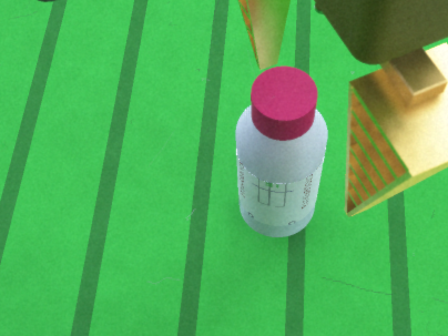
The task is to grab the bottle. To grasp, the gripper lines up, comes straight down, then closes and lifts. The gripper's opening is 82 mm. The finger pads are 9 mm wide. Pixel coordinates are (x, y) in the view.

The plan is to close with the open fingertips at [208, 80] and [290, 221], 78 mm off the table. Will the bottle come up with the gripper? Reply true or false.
false
